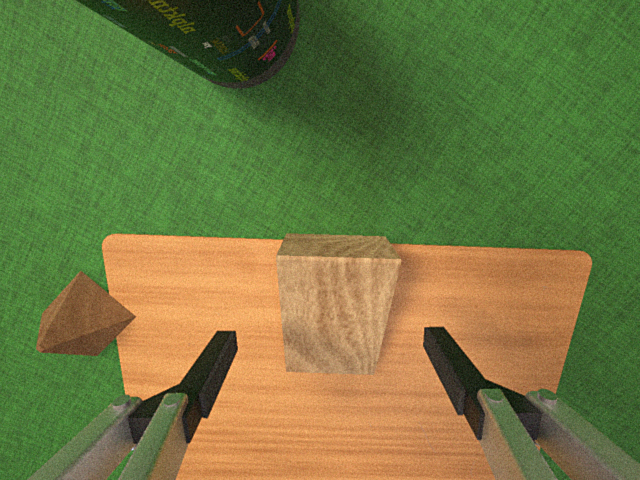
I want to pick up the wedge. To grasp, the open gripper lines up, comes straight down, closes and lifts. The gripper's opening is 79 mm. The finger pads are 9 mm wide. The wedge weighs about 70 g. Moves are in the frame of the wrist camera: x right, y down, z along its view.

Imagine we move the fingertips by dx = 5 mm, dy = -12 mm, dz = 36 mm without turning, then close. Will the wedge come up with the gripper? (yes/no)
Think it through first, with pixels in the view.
Open fingertips: (263, 296) and (410, 293)
Their height above the table: 21 mm
Way in: clear.
The fingers overlap it by 11 mm from their tips.
Width at the pads: 57 mm
Once gripped, the pads press on it head-on.
Weight: about 70 g
Center of mass: (334, 297), 5 mm horizontally from the middle of where it's gripped
The pads can hold that.
Answer: yes

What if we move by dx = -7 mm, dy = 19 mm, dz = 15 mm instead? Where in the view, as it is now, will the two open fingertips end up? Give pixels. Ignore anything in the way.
(232, 369) and (398, 367)

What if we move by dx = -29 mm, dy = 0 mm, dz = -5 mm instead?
(162, 343) and (355, 340)

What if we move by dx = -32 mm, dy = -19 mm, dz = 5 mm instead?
(169, 292) and (347, 288)

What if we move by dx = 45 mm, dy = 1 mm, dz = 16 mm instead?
(340, 330) and (507, 327)
